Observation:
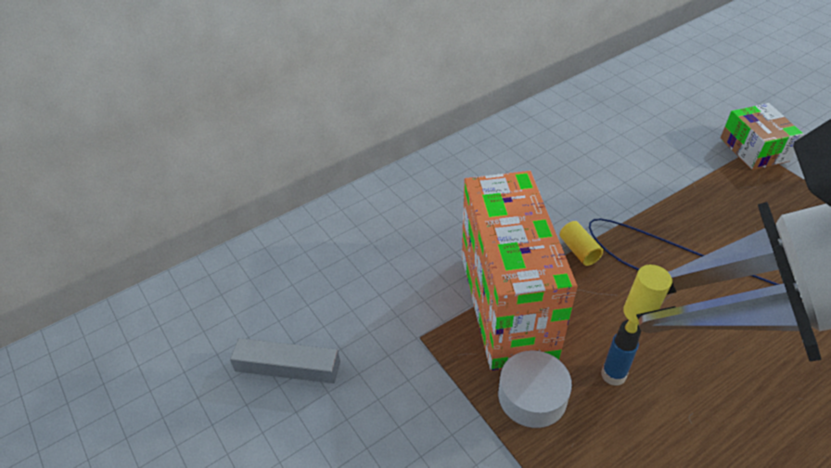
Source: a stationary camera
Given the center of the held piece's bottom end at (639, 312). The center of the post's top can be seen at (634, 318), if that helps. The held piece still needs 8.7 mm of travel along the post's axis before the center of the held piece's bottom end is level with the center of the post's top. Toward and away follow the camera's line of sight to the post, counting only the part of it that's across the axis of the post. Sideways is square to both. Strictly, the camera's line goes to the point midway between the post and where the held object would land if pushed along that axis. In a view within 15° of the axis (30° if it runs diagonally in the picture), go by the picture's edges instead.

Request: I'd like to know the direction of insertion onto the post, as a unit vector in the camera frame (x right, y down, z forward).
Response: [0.03, 0.69, 0.72]

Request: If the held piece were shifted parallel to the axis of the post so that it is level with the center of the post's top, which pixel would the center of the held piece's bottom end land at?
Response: (636, 320)

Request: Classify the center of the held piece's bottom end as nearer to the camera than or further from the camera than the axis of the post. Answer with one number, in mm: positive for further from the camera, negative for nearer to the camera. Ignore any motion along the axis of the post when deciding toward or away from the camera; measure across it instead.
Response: -0.8

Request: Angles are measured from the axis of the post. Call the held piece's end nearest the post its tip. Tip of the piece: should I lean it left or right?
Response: Right.

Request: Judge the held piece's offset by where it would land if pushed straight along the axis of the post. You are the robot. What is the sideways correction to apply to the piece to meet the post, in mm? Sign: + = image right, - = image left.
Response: -1.4 mm

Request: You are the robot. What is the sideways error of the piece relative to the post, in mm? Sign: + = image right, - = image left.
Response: +1.4 mm
